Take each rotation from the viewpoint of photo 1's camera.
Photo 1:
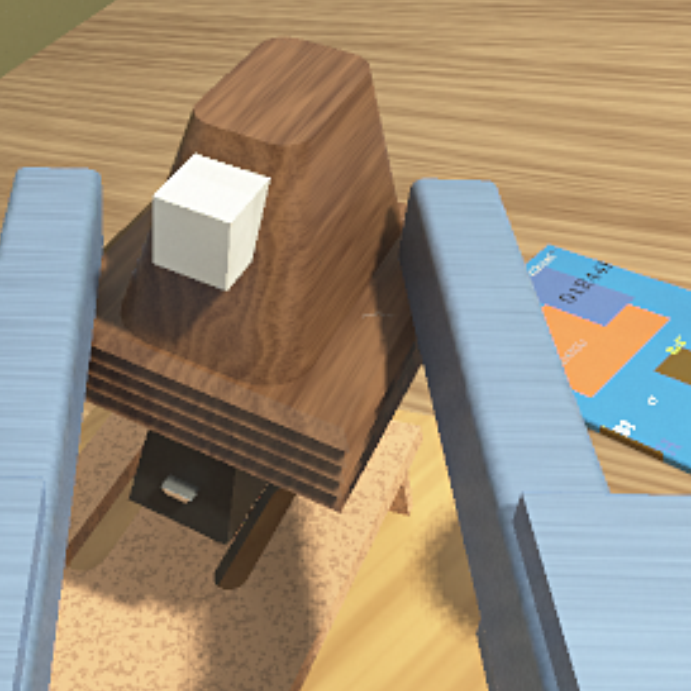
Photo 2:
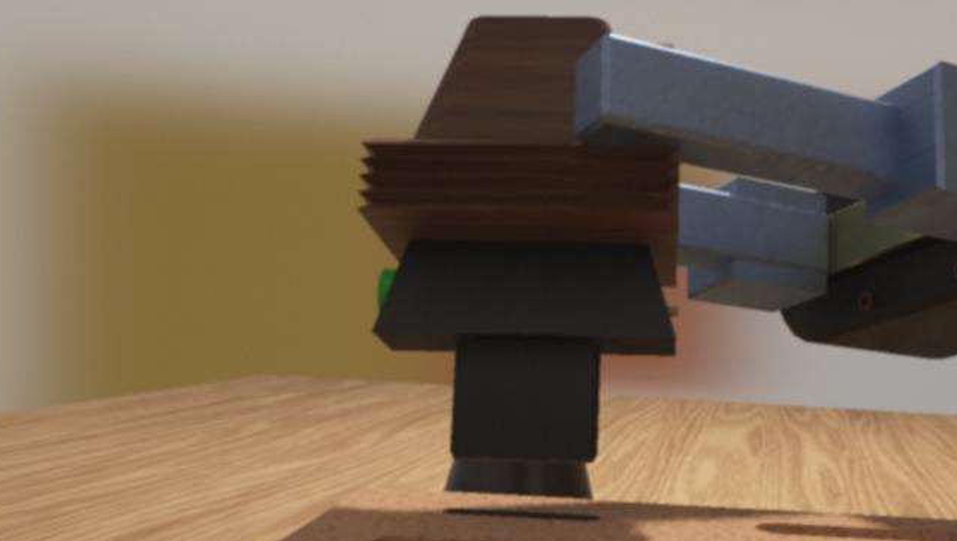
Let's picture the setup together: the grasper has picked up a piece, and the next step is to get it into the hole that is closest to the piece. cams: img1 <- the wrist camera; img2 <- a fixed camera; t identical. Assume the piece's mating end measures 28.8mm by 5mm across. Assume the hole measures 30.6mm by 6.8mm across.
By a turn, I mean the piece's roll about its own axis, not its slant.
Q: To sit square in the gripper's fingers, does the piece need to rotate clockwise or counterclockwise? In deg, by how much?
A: counterclockwise, 28.3°

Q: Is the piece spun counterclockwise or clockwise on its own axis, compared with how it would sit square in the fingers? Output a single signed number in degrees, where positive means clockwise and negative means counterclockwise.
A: 28.3
